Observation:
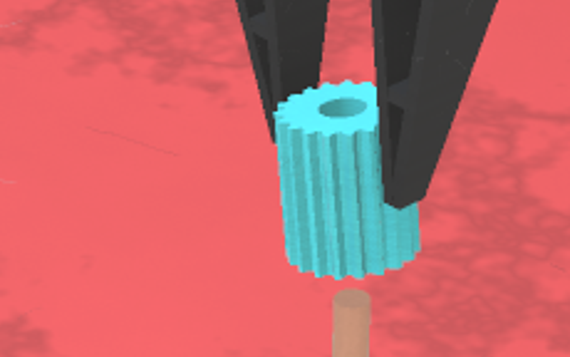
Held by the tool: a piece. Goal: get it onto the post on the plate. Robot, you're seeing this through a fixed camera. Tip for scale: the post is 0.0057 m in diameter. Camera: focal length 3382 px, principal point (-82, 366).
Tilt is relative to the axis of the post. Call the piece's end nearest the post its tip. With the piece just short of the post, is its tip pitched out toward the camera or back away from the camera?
Out toward the camera
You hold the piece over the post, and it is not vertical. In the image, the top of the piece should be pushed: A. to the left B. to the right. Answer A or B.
B
